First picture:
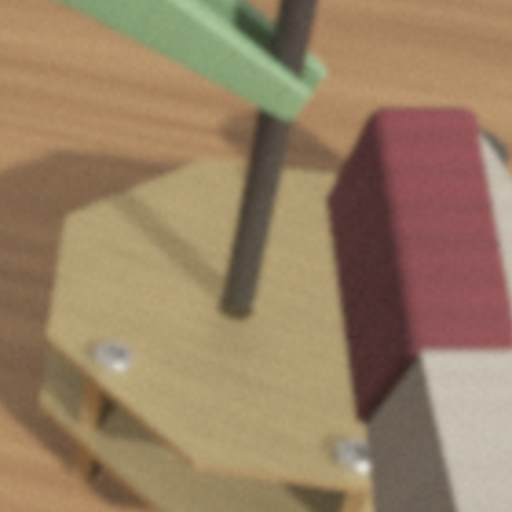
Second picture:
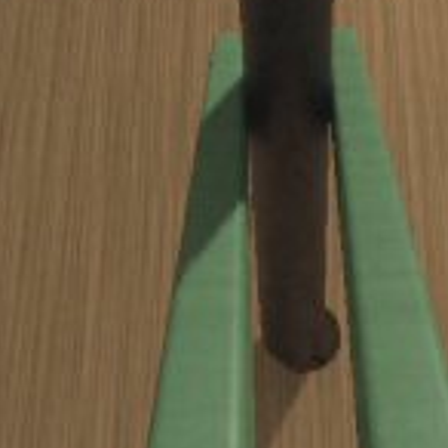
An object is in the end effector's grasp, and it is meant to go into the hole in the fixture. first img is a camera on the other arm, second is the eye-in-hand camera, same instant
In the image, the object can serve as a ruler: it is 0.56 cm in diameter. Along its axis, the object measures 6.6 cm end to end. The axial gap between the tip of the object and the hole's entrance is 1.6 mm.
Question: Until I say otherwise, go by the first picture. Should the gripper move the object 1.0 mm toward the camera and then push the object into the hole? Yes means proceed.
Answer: Yes. It's already straight, so go ahead.
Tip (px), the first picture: [238, 297]
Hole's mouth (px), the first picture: [234, 308]
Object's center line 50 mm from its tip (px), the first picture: [292, 32]
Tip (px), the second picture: [292, 330]
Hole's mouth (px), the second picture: [305, 336]
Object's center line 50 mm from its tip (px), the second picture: [287, 47]
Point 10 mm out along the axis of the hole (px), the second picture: [303, 295]
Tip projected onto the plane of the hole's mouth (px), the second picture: [292, 336]
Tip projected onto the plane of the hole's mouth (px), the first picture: [237, 304]
